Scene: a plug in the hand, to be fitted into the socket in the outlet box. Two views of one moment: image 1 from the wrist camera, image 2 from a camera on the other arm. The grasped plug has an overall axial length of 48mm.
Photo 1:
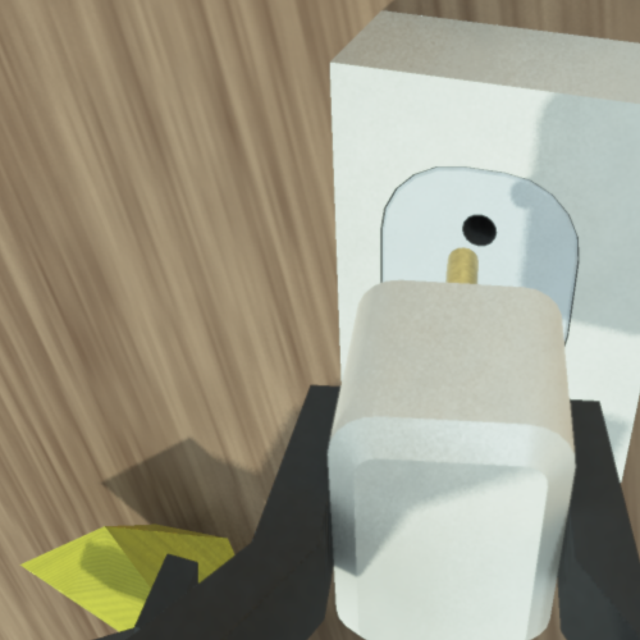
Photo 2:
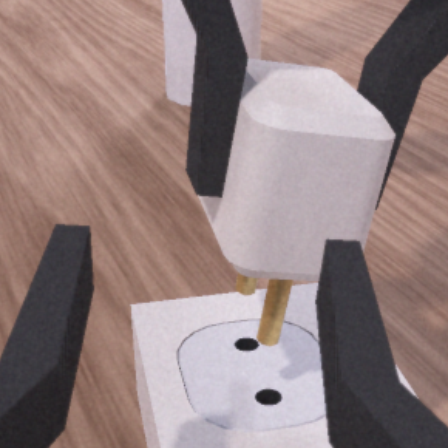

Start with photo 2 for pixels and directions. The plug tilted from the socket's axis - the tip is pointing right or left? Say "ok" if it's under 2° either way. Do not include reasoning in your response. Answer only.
Left
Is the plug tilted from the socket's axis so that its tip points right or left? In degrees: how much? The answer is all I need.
Left, 11°
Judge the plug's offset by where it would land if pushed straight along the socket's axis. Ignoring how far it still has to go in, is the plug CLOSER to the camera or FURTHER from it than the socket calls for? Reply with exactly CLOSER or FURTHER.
FURTHER
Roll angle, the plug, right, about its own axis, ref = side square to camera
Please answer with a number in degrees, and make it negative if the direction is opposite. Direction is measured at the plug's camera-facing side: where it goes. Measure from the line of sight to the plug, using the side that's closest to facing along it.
20
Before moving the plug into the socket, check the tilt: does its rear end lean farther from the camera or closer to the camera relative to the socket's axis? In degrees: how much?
Farther, 2°
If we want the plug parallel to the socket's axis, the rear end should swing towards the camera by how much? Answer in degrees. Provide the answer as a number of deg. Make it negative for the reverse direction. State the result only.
2
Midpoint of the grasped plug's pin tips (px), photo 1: [460, 315]
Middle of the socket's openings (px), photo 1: [475, 284]
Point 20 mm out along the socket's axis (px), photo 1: [447, 355]
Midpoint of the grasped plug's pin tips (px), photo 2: [255, 315]
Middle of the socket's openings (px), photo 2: [257, 369]
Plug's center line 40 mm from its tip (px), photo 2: [296, 127]
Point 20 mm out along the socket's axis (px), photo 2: [257, 285]
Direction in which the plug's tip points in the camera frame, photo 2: [-0.18, 0.89, 0.43]
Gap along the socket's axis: 12.0 mm
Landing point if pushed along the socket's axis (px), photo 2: [255, 364]
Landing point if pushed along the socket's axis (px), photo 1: [476, 275]
